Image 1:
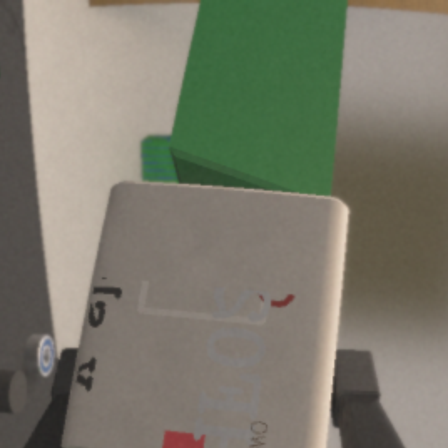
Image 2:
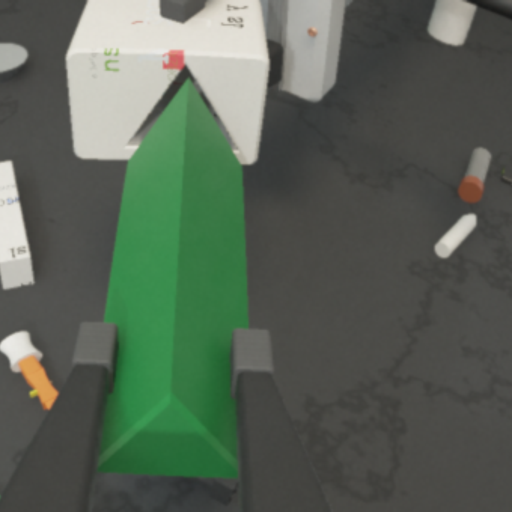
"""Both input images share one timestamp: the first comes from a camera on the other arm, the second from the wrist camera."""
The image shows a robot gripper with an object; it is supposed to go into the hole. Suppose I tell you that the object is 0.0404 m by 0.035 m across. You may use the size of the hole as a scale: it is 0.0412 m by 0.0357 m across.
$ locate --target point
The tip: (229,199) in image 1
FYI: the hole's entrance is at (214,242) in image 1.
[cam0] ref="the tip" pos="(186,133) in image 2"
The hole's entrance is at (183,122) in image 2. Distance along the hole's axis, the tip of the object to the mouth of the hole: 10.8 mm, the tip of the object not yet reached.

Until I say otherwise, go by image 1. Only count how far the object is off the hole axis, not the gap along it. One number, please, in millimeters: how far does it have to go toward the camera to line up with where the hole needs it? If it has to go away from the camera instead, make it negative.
-1.6 mm

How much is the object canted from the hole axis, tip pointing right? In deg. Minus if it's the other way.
0

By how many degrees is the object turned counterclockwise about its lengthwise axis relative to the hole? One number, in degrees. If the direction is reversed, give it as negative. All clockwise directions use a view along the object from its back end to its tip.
0

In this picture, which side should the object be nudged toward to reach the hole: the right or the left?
It should be nudged toward the left.
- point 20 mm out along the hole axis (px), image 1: (226,168)
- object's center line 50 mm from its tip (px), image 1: (255,38)
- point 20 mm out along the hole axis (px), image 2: (181,153)
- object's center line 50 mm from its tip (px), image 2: (180,229)
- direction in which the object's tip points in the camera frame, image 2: [0.02, -0.82, 0.58]
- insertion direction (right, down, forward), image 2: [0.02, -0.82, 0.58]
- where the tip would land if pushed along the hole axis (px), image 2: (187,117)
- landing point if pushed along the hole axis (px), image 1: (222,241)
